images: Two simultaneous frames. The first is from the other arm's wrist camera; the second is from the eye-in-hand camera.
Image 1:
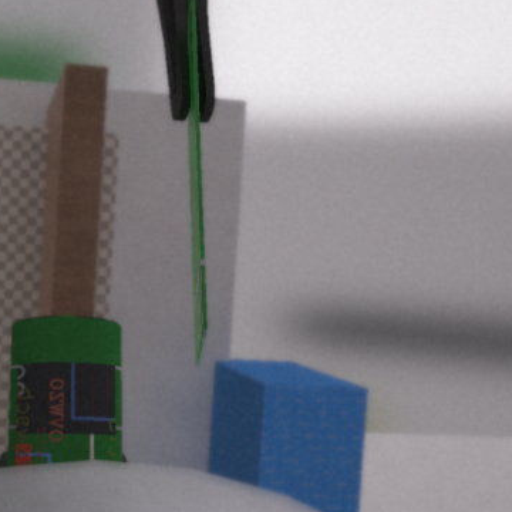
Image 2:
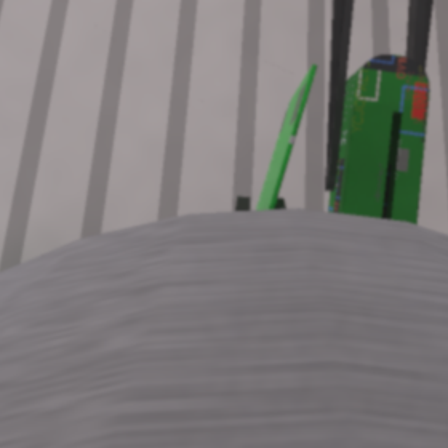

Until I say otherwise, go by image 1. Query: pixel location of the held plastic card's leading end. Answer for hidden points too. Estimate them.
(200, 350)
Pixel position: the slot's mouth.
(55, 353)
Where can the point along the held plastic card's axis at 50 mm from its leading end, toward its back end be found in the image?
(193, 154)
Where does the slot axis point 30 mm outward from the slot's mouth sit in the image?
(57, 230)
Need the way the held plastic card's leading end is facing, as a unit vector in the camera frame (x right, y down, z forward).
[-0.01, 0.97, -0.25]
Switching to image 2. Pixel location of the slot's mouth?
(386, 216)
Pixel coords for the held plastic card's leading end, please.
(259, 202)
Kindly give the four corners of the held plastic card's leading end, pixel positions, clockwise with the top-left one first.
(286, 108), (290, 109), (231, 301), (227, 300)
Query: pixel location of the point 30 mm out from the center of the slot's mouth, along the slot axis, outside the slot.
(408, 223)
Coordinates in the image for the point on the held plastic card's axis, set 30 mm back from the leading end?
(261, 207)
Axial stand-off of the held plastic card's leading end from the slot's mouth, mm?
1.3 mm
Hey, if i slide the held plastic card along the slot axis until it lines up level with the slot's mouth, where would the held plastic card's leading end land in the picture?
(259, 202)
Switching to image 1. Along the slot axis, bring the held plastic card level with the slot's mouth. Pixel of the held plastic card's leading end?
(200, 356)
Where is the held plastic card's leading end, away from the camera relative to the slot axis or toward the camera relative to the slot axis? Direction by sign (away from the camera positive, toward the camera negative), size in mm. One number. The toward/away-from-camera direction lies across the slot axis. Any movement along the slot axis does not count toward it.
4.6
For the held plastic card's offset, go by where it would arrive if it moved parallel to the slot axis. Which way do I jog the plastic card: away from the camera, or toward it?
toward
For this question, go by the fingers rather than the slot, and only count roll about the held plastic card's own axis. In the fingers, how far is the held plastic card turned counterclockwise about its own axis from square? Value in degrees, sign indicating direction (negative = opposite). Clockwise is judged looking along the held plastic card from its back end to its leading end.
-15
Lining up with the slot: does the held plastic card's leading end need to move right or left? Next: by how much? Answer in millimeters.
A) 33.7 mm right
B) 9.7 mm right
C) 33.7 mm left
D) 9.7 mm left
C
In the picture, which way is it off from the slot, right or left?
right
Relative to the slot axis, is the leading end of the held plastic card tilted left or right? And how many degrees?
0 deg
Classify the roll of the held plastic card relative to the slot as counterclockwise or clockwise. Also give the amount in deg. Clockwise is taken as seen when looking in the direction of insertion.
Clockwise, 9 deg
